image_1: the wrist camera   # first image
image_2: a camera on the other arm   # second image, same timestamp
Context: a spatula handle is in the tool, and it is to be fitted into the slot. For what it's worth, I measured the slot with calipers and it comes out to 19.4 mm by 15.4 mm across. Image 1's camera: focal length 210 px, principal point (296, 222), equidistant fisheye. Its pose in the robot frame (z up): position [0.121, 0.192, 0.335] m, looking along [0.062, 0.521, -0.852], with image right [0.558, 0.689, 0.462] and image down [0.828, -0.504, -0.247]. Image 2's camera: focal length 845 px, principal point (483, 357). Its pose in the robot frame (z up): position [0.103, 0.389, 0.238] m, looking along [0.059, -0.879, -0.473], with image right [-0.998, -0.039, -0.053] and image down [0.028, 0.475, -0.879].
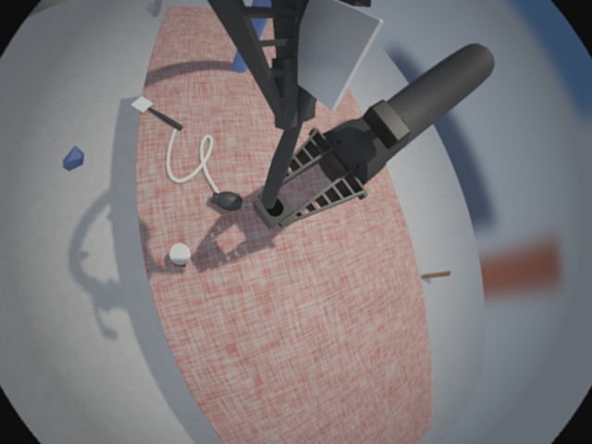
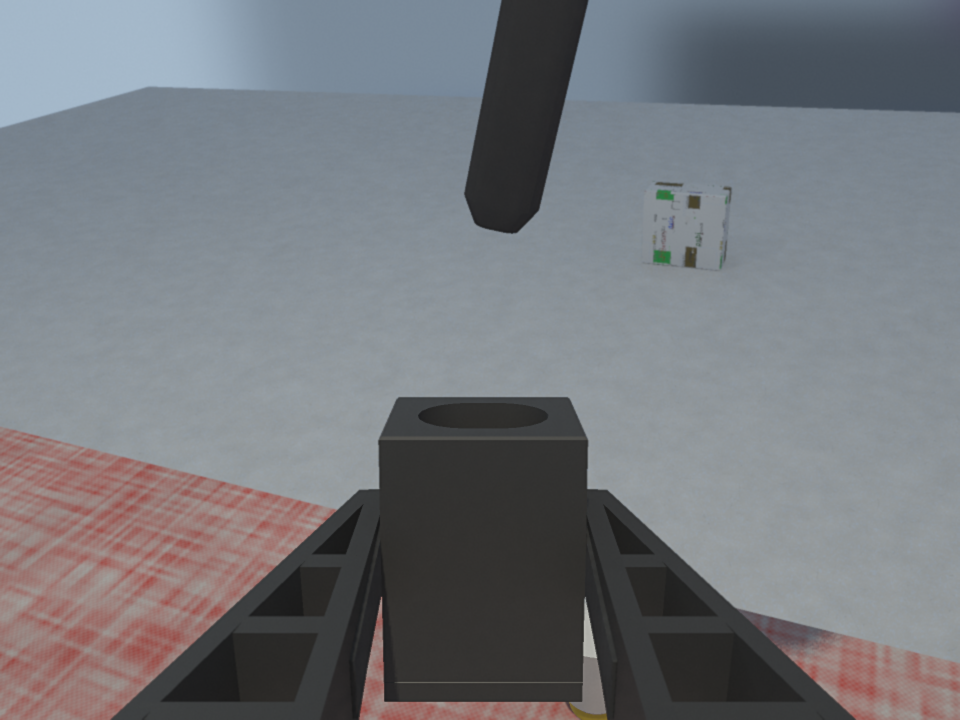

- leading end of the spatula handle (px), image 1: (266, 204)
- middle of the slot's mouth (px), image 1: (273, 206)
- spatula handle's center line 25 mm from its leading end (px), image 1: (272, 186)
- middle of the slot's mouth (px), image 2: (483, 414)
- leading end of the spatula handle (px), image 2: (496, 226)
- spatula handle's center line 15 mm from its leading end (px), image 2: (517, 129)
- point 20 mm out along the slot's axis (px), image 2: (483, 280)
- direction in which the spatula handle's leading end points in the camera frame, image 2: [-0.20, 0.88, 0.44]
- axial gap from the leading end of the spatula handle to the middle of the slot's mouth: 27 mm
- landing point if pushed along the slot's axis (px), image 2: (495, 400)
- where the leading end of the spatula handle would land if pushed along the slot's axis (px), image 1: (264, 210)
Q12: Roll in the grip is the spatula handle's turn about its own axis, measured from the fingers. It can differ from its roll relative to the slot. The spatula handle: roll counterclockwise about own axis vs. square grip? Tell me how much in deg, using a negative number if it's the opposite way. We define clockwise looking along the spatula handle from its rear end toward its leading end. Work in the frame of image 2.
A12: -8
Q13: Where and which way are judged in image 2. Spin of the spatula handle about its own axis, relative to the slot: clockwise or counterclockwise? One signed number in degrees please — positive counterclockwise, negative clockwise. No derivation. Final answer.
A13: -3
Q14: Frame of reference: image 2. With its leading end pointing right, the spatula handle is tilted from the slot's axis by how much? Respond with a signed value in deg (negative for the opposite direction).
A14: -11
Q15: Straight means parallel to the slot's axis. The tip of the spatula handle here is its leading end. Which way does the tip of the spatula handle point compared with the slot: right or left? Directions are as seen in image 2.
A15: Left
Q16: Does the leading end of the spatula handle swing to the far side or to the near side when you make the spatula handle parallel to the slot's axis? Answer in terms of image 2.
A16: near side
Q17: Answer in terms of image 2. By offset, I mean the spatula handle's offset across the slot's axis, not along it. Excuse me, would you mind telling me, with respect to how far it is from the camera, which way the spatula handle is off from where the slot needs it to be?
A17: Too far from the camera
